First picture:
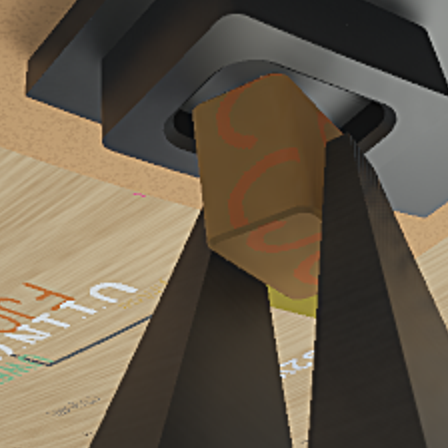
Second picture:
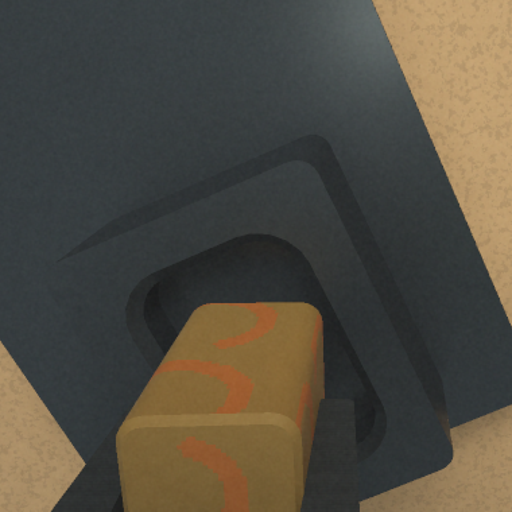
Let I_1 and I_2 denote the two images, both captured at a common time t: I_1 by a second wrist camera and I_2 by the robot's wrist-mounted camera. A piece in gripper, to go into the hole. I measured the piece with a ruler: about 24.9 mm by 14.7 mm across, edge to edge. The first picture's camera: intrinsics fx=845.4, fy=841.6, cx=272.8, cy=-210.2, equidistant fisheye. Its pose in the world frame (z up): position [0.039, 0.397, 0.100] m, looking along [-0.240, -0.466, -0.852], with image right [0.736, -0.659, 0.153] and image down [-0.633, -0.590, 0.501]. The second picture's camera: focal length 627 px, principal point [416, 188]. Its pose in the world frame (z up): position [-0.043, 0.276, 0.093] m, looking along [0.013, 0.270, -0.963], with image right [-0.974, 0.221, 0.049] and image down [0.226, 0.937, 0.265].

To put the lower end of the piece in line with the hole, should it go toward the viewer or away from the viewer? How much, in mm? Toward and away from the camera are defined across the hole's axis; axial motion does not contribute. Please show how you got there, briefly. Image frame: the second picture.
The second picture: leading end at [261, 398], hole at [261, 373]
The first picture: leading end at [275, 128], hole at [283, 128]
Let g be the gap along the axis, d the offset away from the second picture's camera, and s the offset to the right in the second picture
s ≈ 1.0 mm
In the second picture it looks 2.6 mm out along the axis: 0.55 g + 0.84 d - 0.01 s = 2.6
In the first picture it looks -0.2 mm out along the axis: 0.81 g - 0.59 d + 0.02 s = -0.2
Solving: g = 1.3 mm, d = 2.2 mm
So: 2.2 mm toward
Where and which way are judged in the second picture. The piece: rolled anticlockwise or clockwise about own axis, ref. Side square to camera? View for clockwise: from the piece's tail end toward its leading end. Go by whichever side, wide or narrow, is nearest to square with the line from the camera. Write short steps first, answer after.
Across its leading end, its midline runs from [203, 399] to [319, 396]
Square to the camera, that would run from [204, 384] to [317, 411]
So it's rolled about 17° anticlockwise
So: anticlockwise
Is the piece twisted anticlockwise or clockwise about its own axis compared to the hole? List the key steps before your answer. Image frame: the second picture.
Across its leading end, its midline runs from [203, 399] to [319, 396]
Matched to the hole, that would run from [210, 419] to [314, 376]
So it's rolled about 24° clockwise
So: clockwise
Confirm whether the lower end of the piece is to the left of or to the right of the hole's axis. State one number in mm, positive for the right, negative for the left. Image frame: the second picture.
1.0
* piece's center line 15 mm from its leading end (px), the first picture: [292, 216]
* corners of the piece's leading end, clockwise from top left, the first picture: [191, 106], [278, 69], [351, 145], [272, 177]
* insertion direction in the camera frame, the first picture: [-0.15, -0.50, 0.85]
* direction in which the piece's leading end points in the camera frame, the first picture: [-0.15, -0.52, 0.84]
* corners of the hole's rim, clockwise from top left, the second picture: [122, 299], [279, 232], [387, 440], [244, 497]
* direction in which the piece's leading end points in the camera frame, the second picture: [-0.06, -0.25, 0.97]
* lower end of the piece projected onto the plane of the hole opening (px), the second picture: [264, 391]
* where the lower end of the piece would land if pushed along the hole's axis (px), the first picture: [274, 121]
